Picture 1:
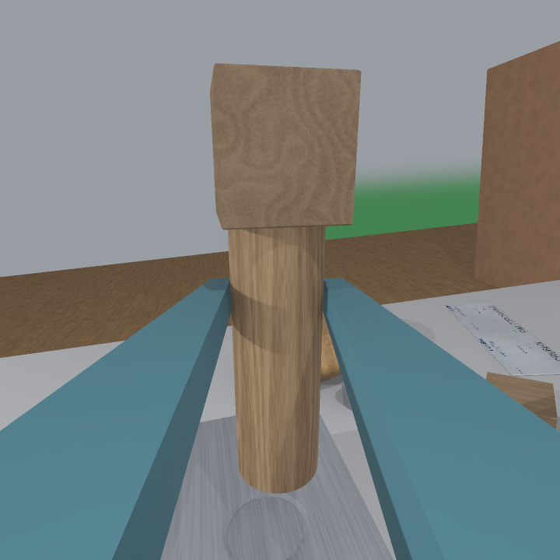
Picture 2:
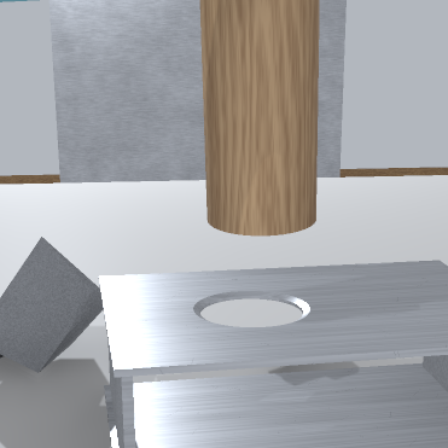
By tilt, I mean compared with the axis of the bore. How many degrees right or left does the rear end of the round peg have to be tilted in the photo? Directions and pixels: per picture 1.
4.5° left.
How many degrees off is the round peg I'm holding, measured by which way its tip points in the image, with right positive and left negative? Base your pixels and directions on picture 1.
-4.5°
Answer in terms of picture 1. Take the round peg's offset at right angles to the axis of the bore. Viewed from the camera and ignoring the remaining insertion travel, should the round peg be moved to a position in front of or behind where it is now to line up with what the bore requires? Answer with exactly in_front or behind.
in_front
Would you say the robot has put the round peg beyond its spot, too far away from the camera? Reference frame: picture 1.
Yes
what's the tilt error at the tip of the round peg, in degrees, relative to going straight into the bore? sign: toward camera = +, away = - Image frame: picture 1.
-1.6°
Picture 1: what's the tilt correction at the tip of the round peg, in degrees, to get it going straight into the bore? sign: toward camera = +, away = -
+1.6°
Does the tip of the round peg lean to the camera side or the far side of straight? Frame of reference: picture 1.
It leans to the far side, by 1.6°.
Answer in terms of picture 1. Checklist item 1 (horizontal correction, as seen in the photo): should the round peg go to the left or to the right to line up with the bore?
Left
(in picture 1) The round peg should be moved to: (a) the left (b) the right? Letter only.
a
